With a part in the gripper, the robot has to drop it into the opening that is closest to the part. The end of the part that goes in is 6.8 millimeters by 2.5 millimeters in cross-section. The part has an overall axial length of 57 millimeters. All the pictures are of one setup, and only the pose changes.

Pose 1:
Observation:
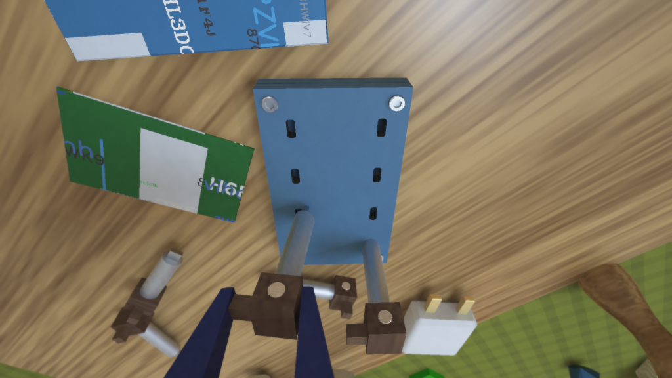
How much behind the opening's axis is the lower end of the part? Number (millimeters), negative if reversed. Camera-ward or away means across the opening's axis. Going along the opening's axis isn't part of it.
-3.1
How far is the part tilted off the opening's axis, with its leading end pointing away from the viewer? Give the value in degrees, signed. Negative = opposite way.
1
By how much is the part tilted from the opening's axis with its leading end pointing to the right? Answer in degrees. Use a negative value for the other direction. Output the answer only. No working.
8
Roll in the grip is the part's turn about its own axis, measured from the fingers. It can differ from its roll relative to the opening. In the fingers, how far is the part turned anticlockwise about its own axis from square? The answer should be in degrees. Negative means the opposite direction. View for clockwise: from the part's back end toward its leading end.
0
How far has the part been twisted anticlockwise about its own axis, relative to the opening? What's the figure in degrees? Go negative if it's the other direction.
-1
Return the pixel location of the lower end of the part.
[307, 211]
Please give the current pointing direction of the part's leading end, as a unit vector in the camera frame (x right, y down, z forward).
[0.11, -0.56, 0.82]

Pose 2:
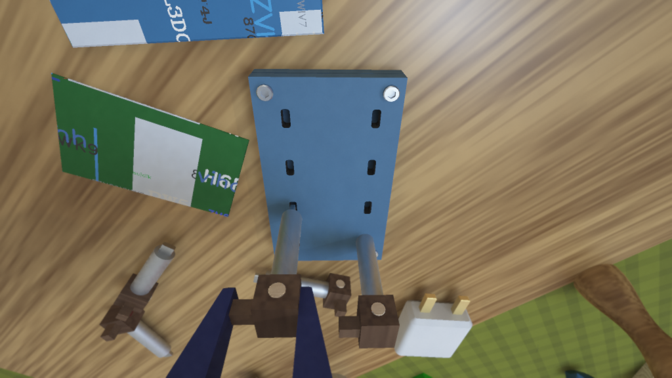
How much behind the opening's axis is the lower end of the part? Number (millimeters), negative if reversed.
0.0
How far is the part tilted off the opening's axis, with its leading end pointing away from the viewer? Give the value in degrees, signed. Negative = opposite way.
0
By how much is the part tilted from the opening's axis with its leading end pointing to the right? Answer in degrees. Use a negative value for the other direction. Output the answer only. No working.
0
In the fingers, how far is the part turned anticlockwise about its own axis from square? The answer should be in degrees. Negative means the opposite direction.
0
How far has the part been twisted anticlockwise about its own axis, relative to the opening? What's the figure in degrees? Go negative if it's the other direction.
0
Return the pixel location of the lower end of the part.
[293, 210]
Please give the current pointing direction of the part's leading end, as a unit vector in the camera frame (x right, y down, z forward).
[-0.03, -0.57, 0.82]
